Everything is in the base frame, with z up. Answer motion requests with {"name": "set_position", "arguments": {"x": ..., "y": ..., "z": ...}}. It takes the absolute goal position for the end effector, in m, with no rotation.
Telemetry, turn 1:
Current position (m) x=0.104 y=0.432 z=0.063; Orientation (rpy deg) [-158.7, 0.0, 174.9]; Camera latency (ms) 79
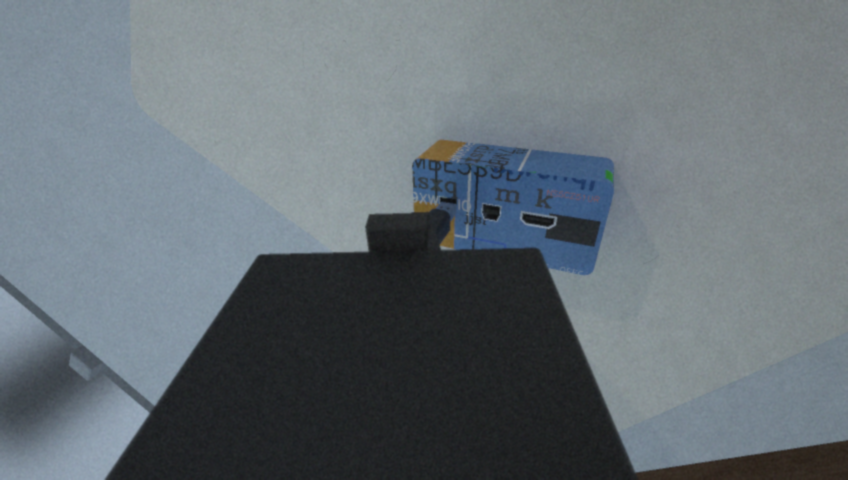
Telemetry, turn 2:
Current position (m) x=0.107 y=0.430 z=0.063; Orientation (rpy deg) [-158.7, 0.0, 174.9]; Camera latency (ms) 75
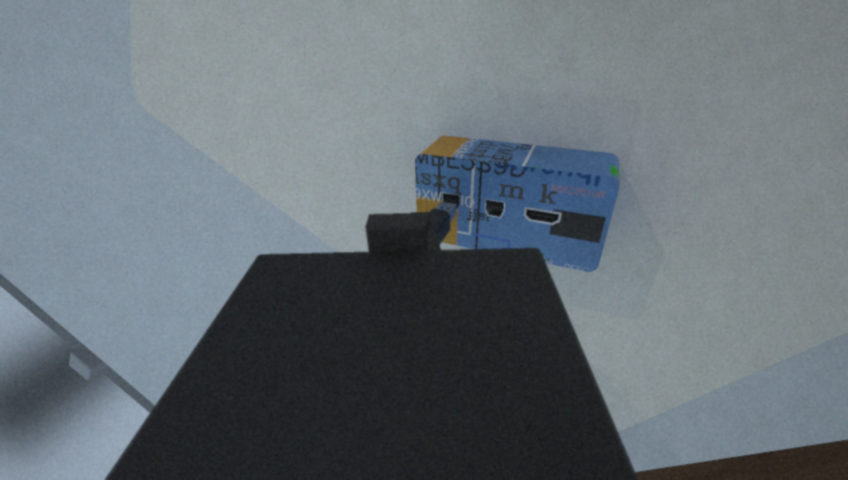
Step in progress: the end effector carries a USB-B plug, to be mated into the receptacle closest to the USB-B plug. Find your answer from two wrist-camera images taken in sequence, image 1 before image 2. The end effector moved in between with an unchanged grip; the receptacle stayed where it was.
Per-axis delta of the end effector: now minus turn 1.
x=0.003 y=-0.002 z=0.000
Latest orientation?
[-158.7, 0.0, 174.9]
